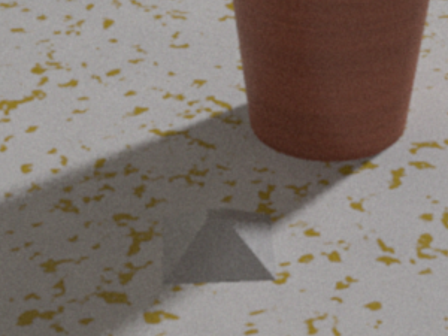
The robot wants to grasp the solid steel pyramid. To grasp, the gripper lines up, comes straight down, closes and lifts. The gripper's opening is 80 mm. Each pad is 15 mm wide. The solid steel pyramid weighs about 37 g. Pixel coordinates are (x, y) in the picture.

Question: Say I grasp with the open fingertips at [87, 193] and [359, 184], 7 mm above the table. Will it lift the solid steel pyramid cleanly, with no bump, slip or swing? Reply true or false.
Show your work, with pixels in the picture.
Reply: Way in: clear.
Between the pads: nothing. They close 4 mm short of it.
Answer: false
